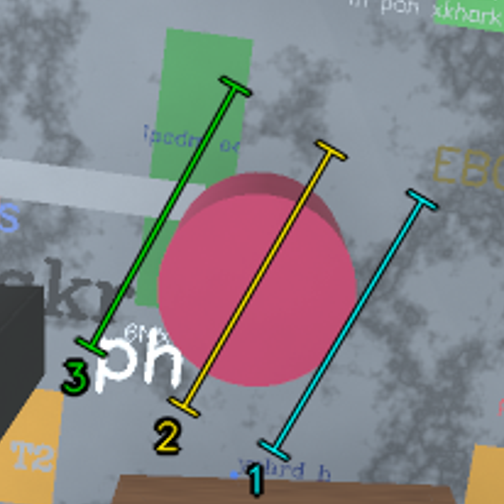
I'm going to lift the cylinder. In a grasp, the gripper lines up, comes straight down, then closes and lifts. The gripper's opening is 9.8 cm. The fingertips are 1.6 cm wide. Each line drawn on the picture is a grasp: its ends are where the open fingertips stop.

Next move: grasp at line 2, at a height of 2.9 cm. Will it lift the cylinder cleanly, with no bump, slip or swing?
Yes
